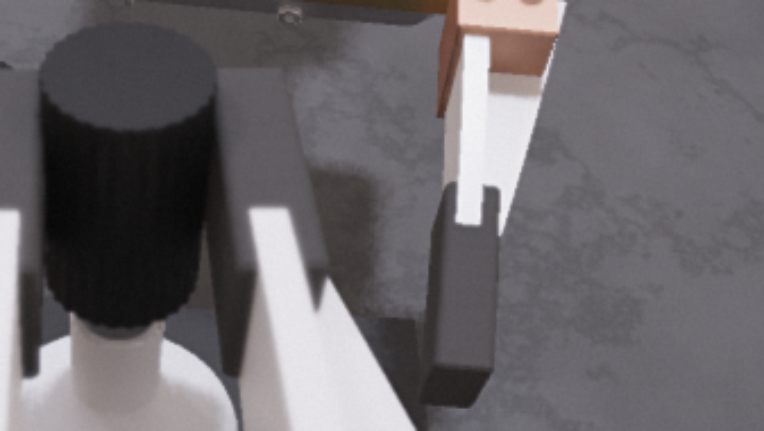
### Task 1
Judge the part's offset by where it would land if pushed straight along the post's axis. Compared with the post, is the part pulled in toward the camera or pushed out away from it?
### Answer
Pulled in
